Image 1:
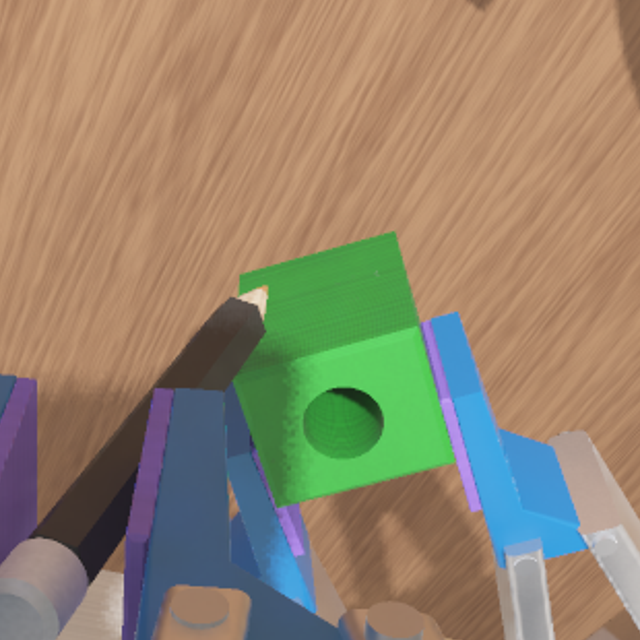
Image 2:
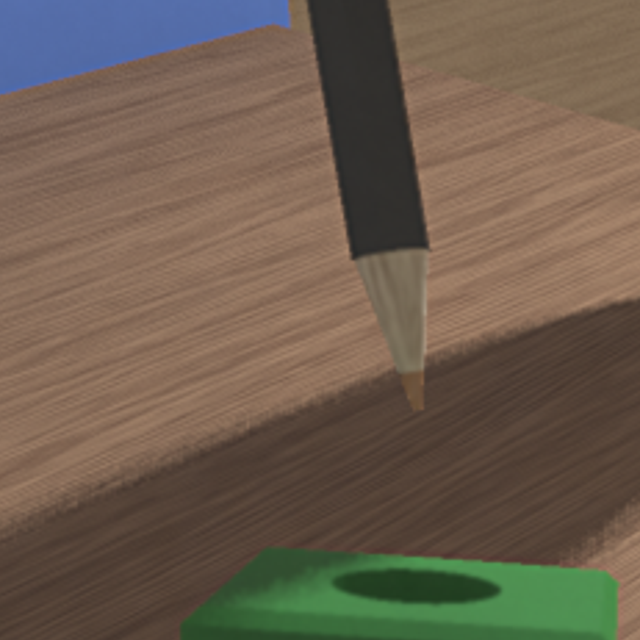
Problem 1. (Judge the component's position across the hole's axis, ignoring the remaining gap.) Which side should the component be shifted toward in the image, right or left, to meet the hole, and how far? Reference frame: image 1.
Right, 12 mm
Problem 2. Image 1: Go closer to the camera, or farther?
Farther.
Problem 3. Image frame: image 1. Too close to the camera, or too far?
Too close.
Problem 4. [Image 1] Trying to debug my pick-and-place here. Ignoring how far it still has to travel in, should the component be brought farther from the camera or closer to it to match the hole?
Farther
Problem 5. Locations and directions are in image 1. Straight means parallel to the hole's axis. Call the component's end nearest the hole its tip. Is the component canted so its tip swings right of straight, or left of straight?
Right
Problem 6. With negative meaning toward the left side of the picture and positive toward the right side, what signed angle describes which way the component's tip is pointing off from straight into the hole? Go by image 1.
+14°
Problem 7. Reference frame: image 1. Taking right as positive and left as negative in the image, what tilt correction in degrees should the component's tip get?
-14°
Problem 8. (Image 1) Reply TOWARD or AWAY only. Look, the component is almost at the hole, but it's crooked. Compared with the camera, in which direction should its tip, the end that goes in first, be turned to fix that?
TOWARD
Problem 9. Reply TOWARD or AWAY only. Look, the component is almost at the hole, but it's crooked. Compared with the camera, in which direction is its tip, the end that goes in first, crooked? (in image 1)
AWAY
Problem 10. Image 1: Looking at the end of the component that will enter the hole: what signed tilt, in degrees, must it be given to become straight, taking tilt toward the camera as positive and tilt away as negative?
2°
